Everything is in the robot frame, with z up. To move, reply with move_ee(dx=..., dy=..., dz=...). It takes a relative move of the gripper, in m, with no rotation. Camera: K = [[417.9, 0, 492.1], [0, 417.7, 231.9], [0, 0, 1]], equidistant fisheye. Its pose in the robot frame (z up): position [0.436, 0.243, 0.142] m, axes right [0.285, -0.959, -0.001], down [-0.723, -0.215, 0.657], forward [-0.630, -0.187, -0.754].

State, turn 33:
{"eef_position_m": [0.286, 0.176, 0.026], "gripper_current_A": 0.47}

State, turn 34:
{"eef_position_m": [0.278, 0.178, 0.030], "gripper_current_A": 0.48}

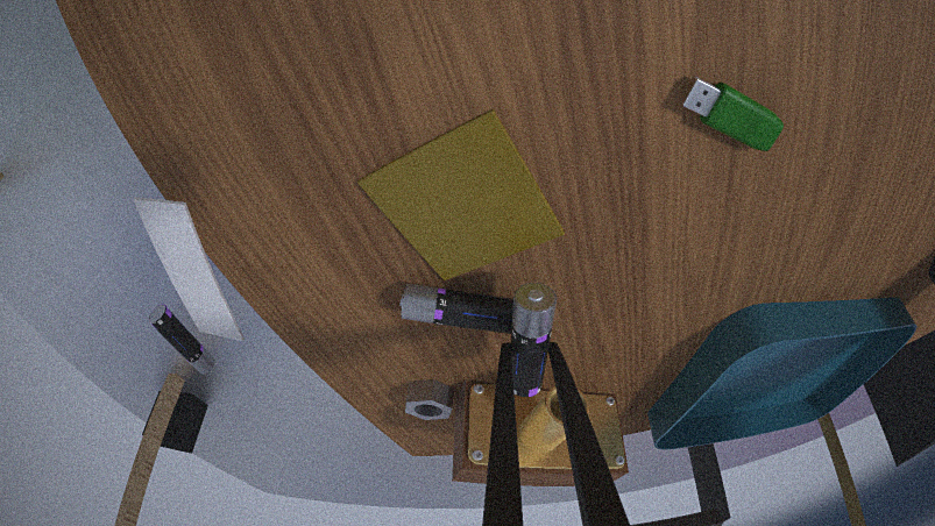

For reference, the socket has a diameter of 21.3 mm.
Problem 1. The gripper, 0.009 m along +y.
move_ee(dx=0.000, dy=0.009, dz=0.000)

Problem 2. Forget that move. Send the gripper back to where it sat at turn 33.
move_ee(dx=0.008, dy=-0.002, dz=-0.004)

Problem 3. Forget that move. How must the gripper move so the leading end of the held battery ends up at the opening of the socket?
move_ee(dx=-0.016, dy=-0.032, dz=0.002)
